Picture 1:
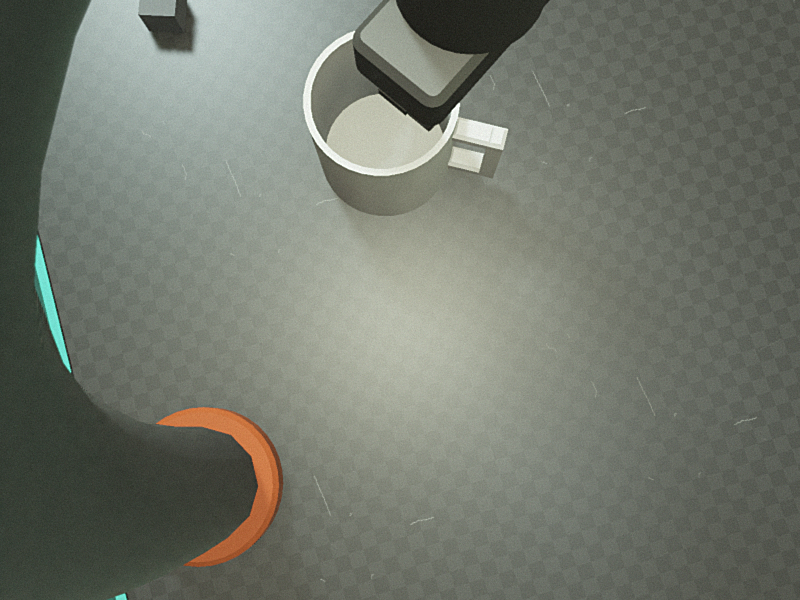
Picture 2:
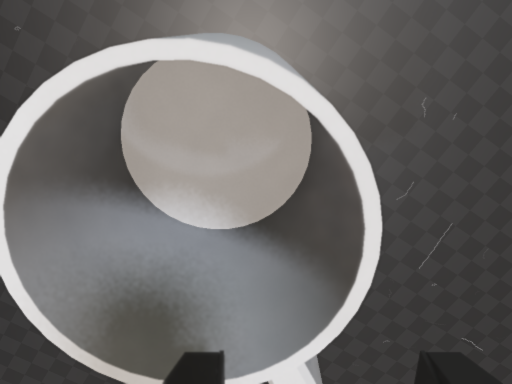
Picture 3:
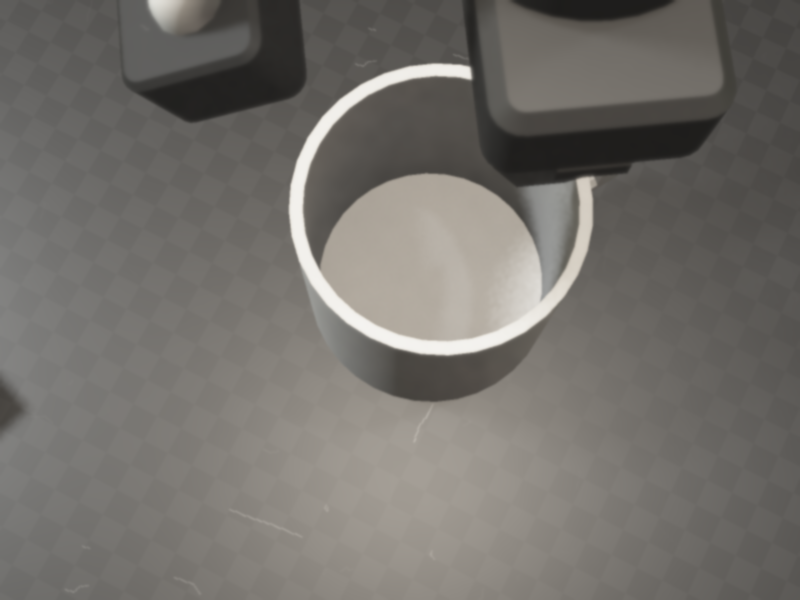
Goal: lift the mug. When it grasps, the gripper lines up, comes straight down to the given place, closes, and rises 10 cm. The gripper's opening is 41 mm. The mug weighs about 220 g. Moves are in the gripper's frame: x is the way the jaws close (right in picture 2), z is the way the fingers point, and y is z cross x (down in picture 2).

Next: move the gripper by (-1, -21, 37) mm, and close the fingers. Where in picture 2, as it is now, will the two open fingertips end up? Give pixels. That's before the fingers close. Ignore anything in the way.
(225, 212) and (373, 213)

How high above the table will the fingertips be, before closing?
59 mm

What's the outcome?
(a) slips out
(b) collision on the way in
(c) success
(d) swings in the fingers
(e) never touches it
c

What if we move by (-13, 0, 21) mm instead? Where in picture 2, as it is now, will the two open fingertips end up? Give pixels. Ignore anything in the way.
(178, 310) and (335, 310)
